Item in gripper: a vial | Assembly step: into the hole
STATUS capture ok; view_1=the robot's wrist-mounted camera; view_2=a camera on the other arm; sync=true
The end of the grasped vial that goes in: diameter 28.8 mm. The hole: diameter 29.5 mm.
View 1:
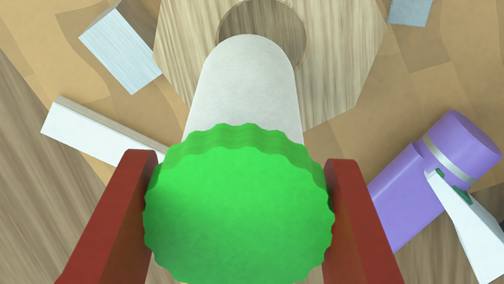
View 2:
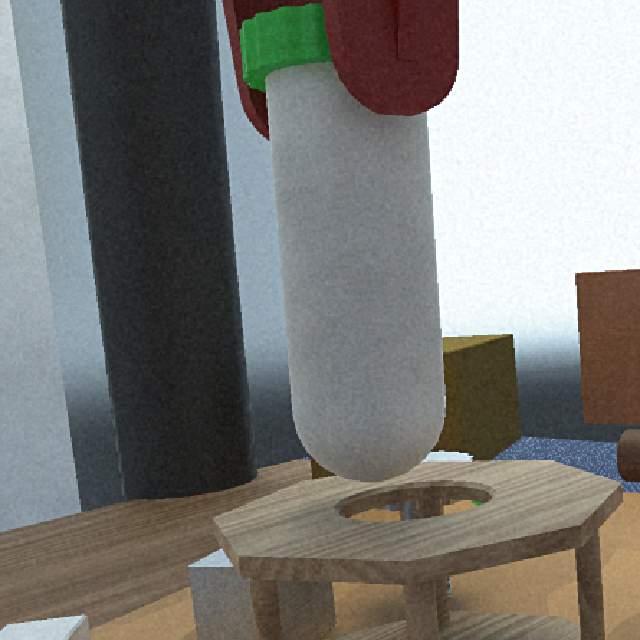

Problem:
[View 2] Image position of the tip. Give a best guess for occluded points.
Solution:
(375, 479)

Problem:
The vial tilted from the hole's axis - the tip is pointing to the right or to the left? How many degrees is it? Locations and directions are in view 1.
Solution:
0.6 degrees right

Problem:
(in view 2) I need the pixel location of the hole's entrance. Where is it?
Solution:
(416, 499)

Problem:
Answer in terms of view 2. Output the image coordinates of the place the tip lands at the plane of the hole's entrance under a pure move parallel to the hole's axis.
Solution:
(377, 502)

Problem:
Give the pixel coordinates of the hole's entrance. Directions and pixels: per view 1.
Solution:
(262, 43)

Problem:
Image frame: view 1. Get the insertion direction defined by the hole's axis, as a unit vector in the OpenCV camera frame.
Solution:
[0.01, -0.52, 0.85]

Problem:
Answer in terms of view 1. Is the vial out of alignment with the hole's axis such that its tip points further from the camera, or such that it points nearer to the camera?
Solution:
further

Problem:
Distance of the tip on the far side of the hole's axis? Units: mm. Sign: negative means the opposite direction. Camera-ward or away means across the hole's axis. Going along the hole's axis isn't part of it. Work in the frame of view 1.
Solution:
+6

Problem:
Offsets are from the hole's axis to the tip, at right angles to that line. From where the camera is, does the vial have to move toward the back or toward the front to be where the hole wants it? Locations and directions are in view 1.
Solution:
front

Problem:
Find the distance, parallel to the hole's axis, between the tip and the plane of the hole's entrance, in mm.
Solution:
5 mm

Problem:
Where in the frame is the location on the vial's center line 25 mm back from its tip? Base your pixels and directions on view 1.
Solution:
(246, 97)

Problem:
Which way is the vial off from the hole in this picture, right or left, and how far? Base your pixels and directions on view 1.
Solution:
Left, 5 mm

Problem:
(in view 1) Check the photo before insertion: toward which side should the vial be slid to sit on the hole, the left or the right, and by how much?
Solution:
The right, 5 mm

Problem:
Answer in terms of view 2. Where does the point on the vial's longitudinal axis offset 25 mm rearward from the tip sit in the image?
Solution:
(366, 350)

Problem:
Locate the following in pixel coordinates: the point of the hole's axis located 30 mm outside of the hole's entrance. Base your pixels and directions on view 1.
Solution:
(263, 81)

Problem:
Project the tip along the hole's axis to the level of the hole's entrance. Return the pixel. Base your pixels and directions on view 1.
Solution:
(248, 60)

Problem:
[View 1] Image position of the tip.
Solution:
(248, 65)

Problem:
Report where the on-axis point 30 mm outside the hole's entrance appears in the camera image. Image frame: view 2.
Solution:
(402, 346)

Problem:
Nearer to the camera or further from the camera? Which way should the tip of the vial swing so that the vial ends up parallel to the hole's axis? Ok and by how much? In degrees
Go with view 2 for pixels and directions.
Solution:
1.4 degrees further
